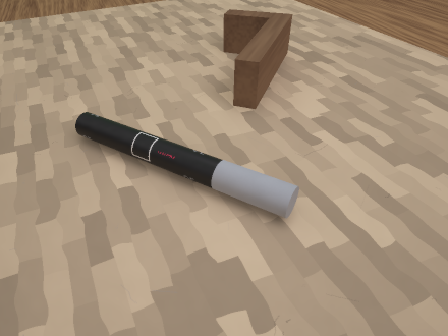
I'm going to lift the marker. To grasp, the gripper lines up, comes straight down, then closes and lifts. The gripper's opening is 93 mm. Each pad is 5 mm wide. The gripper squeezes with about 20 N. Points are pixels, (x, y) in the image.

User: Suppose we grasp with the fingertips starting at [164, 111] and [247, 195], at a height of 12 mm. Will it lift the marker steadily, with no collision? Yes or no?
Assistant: No
